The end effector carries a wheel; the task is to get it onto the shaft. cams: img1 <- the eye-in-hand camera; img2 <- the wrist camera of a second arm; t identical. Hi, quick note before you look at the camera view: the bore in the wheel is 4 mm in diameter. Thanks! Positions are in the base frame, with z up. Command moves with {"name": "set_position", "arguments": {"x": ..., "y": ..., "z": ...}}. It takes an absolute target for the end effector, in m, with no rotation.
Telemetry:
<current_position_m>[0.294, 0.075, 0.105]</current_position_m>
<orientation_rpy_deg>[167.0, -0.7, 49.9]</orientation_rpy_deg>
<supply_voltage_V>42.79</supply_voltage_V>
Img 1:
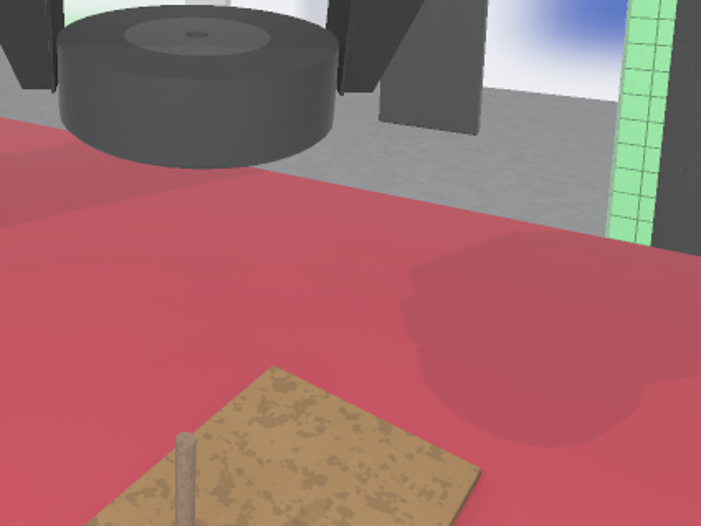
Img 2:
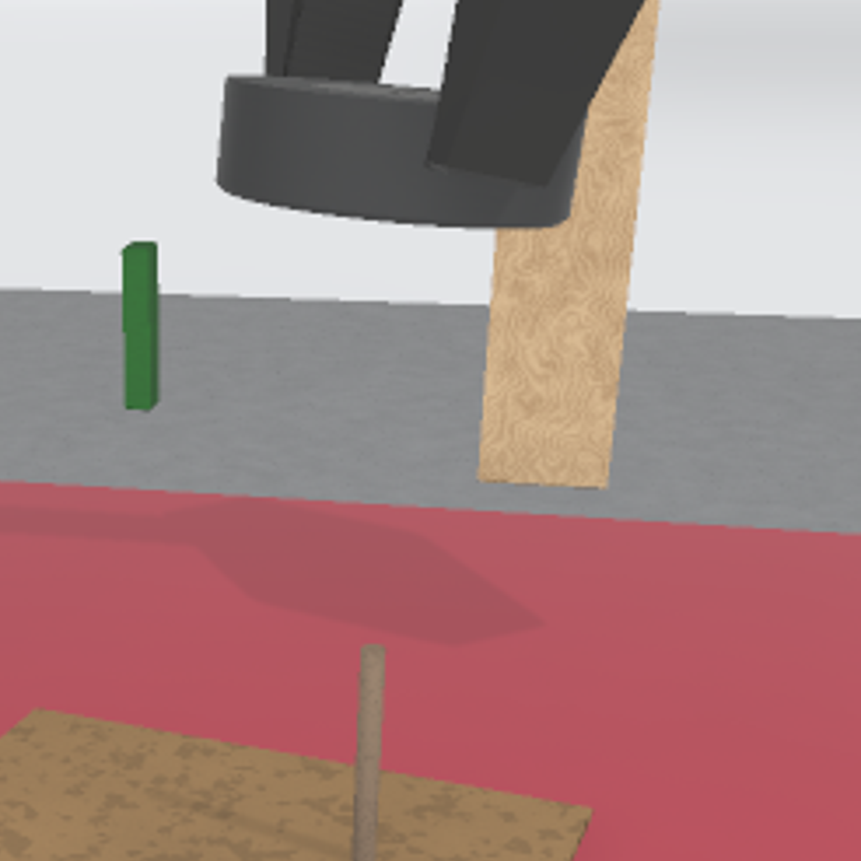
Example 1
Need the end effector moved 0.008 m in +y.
{"name": "set_position", "arguments": {"x": 0.294, "y": 0.083, "z": 0.105}}
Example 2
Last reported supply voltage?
42.79 V
